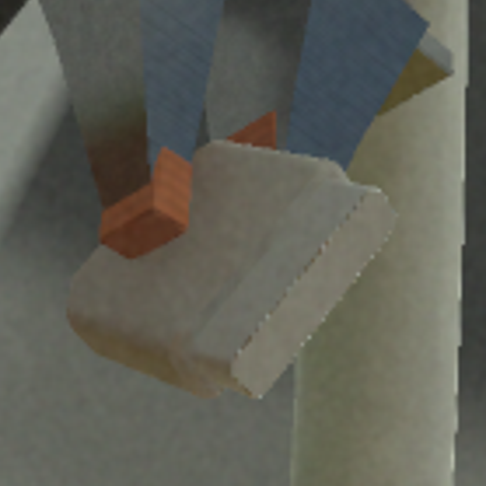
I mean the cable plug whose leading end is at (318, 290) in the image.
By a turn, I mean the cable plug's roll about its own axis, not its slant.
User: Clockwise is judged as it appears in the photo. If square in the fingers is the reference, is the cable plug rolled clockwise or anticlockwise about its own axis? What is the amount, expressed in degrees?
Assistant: 16° clockwise
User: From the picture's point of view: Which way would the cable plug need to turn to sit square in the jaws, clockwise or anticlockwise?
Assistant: anticlockwise
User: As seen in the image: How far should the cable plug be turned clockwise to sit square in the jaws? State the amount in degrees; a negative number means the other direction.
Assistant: -16
